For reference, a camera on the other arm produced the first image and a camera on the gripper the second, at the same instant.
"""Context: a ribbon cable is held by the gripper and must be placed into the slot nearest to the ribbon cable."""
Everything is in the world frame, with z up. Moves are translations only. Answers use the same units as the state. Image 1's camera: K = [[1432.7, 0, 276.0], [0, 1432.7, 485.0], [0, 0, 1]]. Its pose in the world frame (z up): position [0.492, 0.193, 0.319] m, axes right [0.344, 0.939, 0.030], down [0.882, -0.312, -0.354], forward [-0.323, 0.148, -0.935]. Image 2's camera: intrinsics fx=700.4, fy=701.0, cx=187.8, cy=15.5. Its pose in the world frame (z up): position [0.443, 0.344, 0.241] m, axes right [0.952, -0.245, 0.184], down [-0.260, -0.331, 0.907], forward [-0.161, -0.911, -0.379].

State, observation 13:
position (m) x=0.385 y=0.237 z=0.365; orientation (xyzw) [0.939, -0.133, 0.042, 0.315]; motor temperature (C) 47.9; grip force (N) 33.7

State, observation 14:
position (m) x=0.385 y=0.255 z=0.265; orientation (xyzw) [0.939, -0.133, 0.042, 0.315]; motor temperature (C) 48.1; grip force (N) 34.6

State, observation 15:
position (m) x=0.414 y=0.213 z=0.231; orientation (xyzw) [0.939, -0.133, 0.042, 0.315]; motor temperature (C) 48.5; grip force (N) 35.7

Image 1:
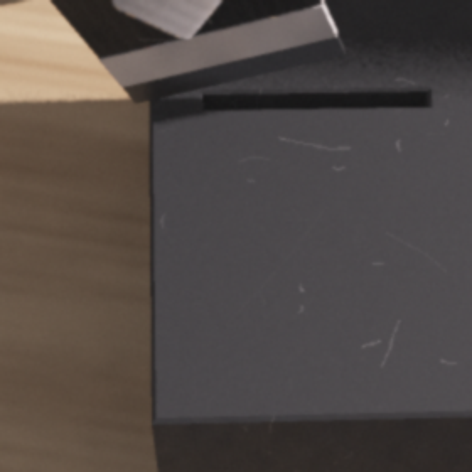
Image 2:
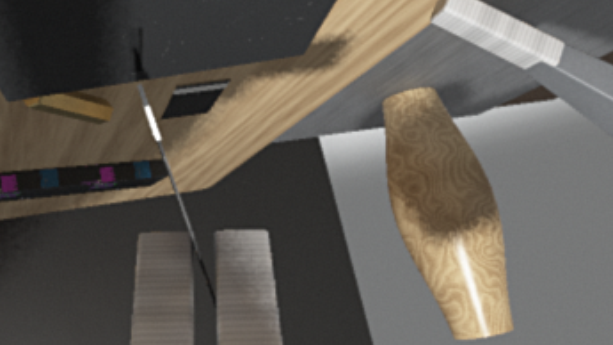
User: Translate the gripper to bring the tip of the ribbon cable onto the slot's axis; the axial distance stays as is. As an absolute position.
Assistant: x=0.417 y=0.220 z=0.231
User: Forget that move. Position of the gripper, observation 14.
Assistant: x=0.385 y=0.255 z=0.265
